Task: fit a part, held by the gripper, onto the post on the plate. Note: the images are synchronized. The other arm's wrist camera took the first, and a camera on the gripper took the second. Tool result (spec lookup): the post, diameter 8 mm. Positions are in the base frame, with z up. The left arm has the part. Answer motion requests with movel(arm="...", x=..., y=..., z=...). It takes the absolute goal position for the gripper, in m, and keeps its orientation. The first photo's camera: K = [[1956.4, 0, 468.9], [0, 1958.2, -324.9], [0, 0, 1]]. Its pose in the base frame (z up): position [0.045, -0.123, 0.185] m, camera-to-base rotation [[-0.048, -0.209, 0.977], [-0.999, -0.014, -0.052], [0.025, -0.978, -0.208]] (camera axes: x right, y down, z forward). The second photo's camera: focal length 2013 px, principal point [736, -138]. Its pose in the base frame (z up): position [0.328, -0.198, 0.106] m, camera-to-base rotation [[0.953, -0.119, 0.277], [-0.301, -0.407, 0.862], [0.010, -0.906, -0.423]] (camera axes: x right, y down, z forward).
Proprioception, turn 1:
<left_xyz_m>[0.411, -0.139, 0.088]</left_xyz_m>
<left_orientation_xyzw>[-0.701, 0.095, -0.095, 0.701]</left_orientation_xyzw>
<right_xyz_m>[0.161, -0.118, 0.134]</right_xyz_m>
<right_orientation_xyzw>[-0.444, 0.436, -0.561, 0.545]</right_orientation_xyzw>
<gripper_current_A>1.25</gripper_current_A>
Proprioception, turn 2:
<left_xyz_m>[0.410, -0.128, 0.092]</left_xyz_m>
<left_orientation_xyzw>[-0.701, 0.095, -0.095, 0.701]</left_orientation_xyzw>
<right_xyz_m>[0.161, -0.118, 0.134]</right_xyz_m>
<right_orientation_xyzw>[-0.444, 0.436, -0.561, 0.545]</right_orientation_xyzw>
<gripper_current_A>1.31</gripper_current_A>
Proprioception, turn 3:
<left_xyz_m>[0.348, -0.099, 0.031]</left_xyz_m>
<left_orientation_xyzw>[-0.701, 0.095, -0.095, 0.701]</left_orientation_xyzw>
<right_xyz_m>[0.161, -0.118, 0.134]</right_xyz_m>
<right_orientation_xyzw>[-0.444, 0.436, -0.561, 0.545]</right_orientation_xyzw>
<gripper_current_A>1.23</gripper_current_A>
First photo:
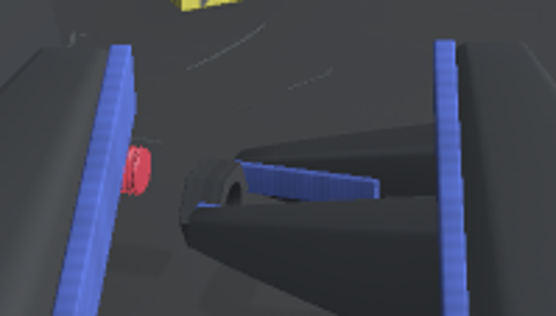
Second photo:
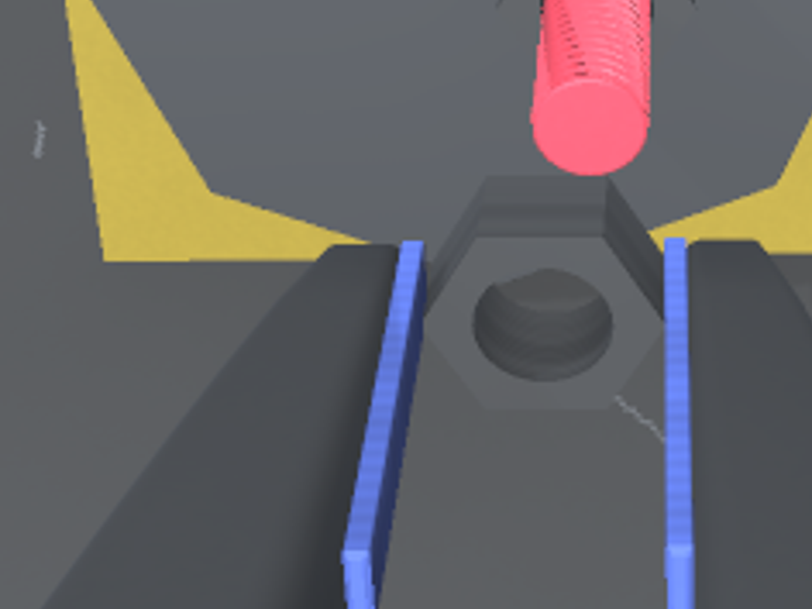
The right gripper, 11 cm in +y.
movel(arm="right", x=0.161, y=-0.008, z=0.134)
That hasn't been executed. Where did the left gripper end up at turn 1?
[0.411, -0.139, 0.088]
